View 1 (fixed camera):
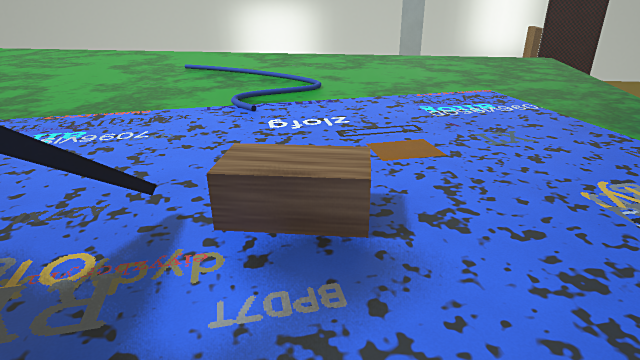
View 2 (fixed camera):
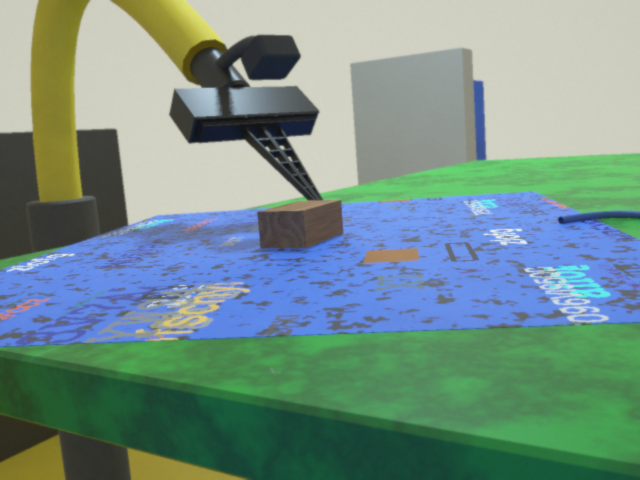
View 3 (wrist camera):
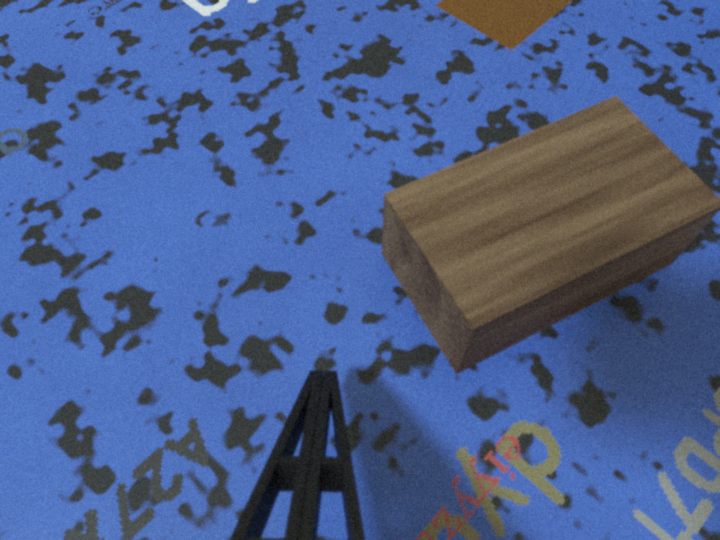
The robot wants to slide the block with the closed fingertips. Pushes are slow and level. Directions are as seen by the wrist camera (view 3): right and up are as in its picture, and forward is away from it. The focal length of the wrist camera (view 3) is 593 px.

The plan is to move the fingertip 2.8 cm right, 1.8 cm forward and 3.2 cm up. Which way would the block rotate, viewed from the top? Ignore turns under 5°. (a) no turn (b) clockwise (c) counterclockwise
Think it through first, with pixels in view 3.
The push goes from [323, 380] to [442, 234].
In view 3, it goes mostly up.
The center of mass is at [538, 231].
The push's line passes left of the center of mass.
Pushing up, left of the center of mass, turns it clockwise.
Answer: b
